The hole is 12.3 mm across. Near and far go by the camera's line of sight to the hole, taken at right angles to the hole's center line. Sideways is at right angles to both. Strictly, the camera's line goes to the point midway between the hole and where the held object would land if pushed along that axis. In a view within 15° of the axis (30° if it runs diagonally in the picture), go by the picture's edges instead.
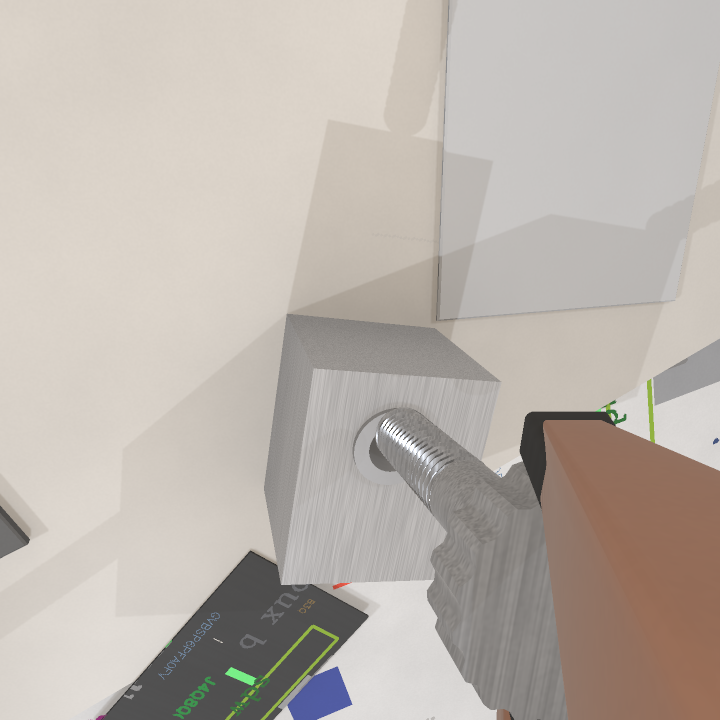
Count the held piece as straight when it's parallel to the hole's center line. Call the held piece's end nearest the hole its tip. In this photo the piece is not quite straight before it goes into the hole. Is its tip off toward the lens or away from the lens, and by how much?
Away from the lens, 9°

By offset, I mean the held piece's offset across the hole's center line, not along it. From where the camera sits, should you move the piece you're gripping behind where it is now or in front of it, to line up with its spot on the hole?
Behind

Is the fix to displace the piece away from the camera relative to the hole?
Yes

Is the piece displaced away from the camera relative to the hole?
No
